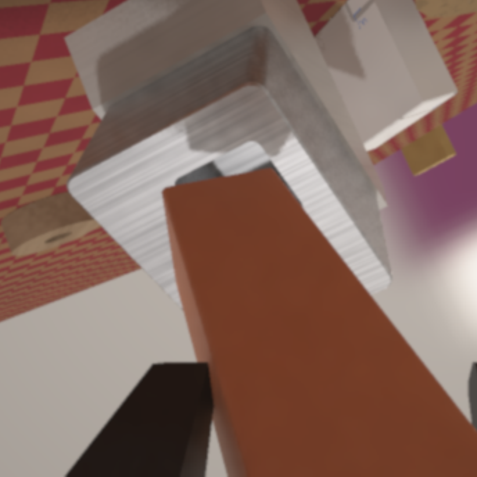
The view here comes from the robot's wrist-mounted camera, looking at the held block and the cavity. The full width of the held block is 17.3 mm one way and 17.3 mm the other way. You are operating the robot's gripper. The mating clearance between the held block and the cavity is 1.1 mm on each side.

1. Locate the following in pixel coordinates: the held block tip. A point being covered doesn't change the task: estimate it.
(224, 224)
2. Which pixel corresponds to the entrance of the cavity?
(240, 195)
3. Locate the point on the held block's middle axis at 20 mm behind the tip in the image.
(255, 290)
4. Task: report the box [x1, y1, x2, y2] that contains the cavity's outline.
[170, 138, 306, 247]
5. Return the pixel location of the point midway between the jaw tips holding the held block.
(341, 371)
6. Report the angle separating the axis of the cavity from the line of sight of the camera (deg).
35.5°
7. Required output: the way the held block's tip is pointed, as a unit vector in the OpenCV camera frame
[-0.37, -0.32, 0.87]
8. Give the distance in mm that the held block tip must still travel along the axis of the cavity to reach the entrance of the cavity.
23.4 mm
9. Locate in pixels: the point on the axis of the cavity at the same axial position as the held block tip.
(229, 277)
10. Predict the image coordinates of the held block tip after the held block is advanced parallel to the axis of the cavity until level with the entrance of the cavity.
(236, 148)
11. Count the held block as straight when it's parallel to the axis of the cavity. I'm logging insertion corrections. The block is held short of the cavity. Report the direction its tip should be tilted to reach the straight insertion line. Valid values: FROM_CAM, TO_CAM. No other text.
TO_CAM
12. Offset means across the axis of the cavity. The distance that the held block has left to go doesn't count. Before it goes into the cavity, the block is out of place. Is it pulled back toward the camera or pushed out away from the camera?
Pulled back
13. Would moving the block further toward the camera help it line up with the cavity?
No
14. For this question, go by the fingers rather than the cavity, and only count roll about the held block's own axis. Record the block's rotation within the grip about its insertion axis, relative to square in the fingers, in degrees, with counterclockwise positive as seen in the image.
+2.5°
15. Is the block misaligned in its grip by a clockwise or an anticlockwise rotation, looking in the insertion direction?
Anticlockwise
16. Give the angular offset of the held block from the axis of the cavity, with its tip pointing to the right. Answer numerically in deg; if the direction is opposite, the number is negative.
-15.5
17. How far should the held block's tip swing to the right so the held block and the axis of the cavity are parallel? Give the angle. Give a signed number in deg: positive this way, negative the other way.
15.5
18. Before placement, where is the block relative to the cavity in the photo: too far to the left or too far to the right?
It's too far to the left.
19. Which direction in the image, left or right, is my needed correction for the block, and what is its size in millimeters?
Right, 2.0 mm
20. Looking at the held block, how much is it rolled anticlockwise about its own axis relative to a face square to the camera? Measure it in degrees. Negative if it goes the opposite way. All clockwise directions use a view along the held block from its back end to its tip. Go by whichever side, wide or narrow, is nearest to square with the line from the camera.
-16.1
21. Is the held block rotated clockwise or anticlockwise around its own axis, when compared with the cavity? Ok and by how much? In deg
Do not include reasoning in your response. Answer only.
Clockwise, 28.2°
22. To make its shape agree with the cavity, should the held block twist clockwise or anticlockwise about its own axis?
Anticlockwise
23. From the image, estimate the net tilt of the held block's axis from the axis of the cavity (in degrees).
20.8°
